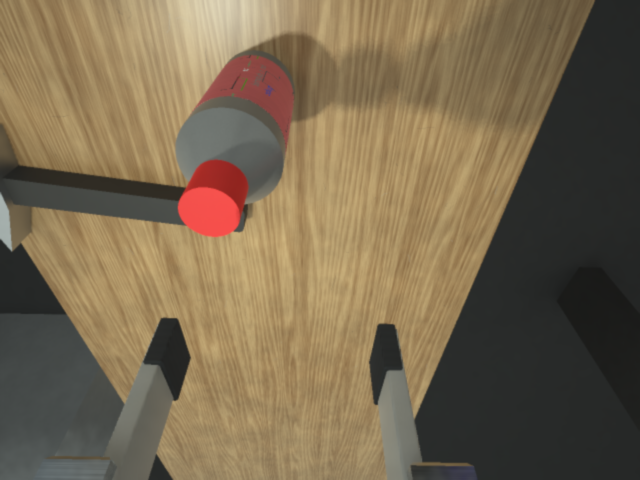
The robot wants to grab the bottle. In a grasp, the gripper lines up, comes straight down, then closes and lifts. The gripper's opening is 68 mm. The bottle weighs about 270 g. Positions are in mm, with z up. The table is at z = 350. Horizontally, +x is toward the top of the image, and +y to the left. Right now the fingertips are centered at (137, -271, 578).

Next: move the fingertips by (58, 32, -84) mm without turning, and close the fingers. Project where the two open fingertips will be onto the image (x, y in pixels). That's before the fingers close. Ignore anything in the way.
(133, 95) and (290, 101)

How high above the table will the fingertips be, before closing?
145 mm

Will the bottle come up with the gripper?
No.

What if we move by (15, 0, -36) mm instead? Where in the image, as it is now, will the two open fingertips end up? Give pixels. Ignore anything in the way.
(201, 242) and (366, 248)

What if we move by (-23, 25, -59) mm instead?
(178, 269) and (308, 273)

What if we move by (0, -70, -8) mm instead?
(375, 320) and (552, 325)
